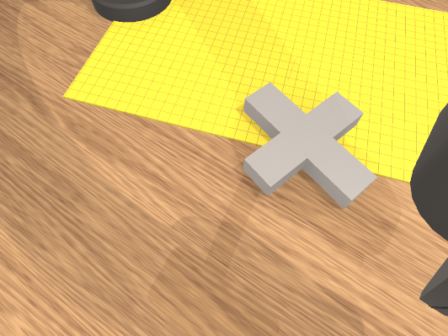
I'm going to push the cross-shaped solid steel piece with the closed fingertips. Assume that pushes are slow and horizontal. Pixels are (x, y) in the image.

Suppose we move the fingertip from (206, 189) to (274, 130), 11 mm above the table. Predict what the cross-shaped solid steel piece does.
It slides, and turns clockwise by about 15° (seen from above).
